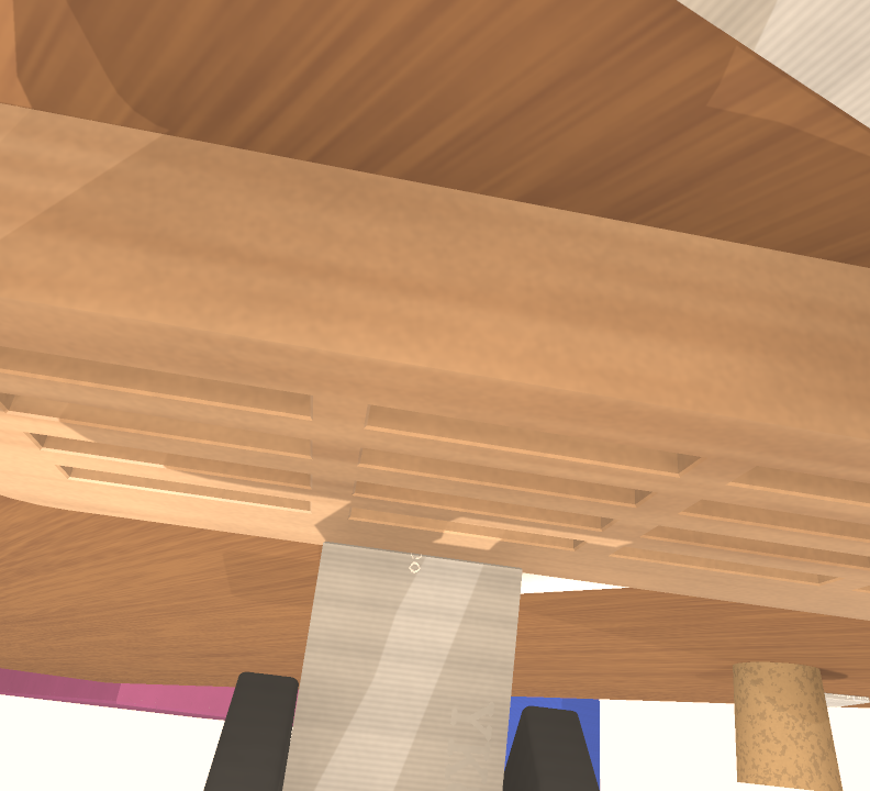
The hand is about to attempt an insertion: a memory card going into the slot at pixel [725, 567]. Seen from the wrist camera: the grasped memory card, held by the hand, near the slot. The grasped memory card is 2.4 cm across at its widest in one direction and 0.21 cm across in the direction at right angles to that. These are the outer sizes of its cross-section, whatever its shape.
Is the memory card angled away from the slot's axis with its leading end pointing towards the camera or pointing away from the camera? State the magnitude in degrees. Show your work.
If it were straight, the memory card would be seen about 76° from end-on
It's seen about 88° from end-on
Its back end leans 88 - 76 = 12° away from the camera, so its leading end points towards the camera
Answer: 12° towards
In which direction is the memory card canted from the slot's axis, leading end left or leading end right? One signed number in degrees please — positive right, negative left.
4
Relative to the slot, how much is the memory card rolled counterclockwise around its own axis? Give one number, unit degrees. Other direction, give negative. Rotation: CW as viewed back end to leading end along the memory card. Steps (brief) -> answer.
Across its leading end, its midline runs from (323, 541) to (520, 568)
Matched to the slot, that would run from (323, 541) to (520, 568)
So it's rolled about 0°
Answer: 0
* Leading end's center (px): (423, 554)
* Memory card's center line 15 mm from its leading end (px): (406, 688)
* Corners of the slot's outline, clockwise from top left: (610, 555), (625, 547), (842, 578), (818, 585)
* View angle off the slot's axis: 76°
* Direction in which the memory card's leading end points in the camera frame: [0.13, -0.96, 0.26]
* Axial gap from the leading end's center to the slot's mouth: 1.5 mm
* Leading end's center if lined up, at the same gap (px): (726, 579)
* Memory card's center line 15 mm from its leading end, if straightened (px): (409, 689)
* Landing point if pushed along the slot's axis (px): (424, 542)
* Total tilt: 12°
